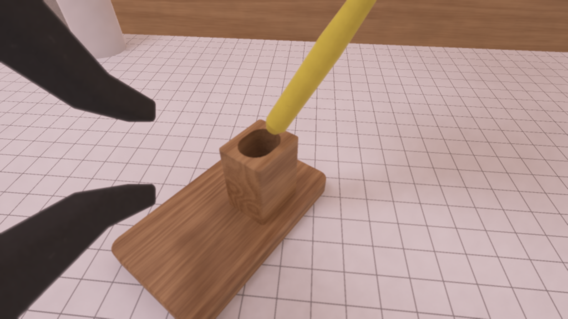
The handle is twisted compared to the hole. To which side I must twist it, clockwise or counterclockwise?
Clockwise

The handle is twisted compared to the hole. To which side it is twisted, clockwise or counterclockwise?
Counterclockwise

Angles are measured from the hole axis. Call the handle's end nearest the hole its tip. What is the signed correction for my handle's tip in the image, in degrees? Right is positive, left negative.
30°

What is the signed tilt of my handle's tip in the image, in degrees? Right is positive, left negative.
-30°

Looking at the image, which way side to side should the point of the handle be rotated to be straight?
Right

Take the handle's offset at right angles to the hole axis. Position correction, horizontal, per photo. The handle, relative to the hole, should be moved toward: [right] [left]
Left

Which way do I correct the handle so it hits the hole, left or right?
left

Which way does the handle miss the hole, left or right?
right

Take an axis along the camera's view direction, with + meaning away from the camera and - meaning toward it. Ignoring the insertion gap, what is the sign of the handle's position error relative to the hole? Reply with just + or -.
-
